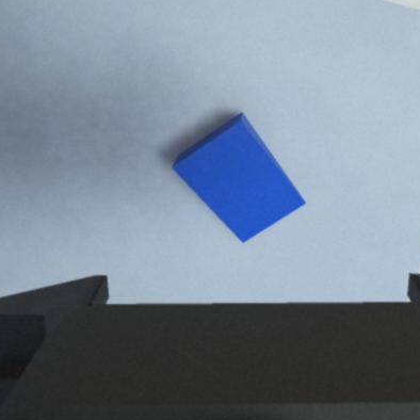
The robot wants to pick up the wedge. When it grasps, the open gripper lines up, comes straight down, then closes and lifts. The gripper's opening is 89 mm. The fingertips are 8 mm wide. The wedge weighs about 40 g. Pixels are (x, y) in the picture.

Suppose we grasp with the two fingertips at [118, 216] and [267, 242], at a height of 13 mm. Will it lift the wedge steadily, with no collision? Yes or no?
No
